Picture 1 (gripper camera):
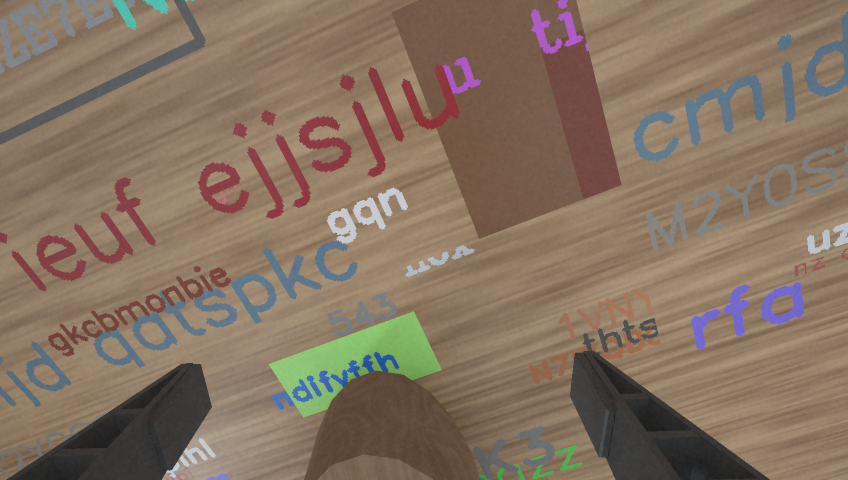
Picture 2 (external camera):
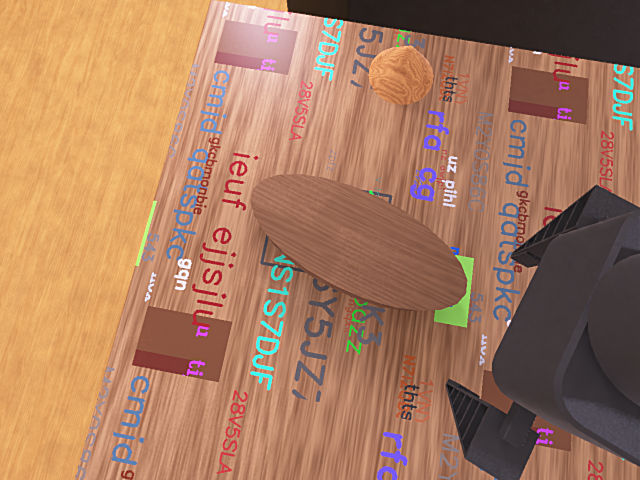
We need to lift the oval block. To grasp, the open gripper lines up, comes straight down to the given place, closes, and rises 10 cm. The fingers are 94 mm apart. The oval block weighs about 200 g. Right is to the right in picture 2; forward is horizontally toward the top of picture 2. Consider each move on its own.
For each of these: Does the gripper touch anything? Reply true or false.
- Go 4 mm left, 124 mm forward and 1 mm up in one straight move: true
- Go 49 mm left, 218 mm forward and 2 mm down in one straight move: true
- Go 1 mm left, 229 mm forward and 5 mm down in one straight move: true
